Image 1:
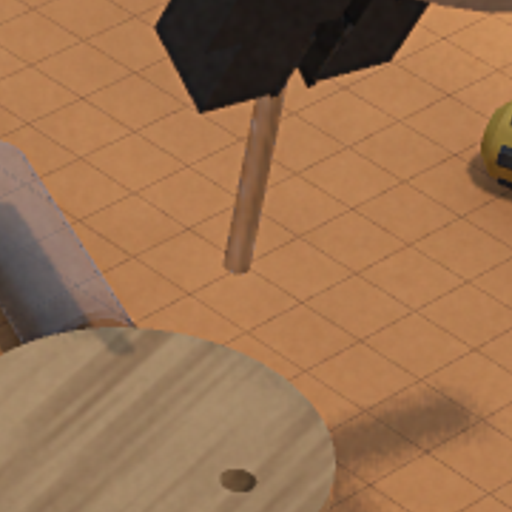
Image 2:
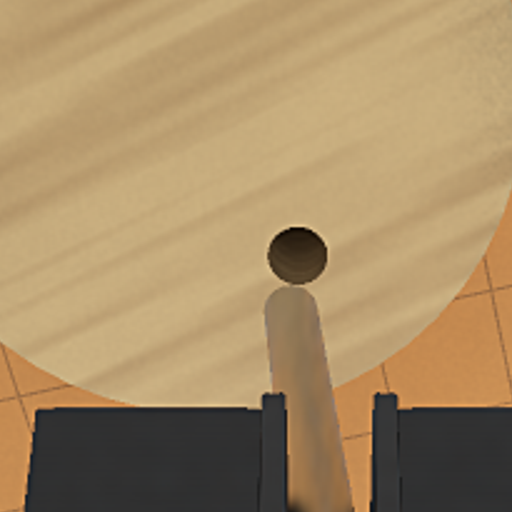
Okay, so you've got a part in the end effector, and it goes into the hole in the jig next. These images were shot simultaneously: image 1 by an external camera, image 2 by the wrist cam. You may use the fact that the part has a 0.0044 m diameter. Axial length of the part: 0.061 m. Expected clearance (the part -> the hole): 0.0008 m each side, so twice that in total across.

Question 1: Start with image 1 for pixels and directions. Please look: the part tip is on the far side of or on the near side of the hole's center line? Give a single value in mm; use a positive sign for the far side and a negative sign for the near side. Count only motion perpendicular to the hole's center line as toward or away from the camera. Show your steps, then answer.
Image 1: tip at [236, 268], hole at [238, 480]
Image 2: tip at [290, 309], hole at [297, 256]
Let g be the gap along the axis, d the offset away from image 1's camera, and s the offset to the right in image 1
s ≈ -4.8 mm
In image 1 it looks 33.2 mm out along the axis: 0.78 g + 0.63 d = 33.2
In image 2 it looks 4.3 mm out along the axis: 0.32 g - 0.79 d + 0.53 s = 4.3
Solving: g = 37.3 mm, d = 6.5 mm
Final answer: 6.5

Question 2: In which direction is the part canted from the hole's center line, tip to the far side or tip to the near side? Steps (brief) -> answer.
Tip at [236, 268]
30 mm back along its center line: [267, 108]
If it were straight, that would be at [256, 111]
The difference has a component of 4.5 px to the far side
At about 3.61 px/mm, that's 4.5 / 3.61 = 1.2 mm
Its tail end leans asin(1.2 / 30) = 2° that way, so its tip points to the near side
Final answer: near side
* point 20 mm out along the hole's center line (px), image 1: [251, 383]
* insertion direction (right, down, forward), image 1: [-0.04, 0.79, 0.61]
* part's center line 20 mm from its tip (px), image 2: [304, 404]
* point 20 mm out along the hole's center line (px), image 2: [294, 326]
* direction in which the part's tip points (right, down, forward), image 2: [-0.07, -0.47, 0.88]
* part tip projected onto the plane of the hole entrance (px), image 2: [297, 178]
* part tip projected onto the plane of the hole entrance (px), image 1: [212, 452]
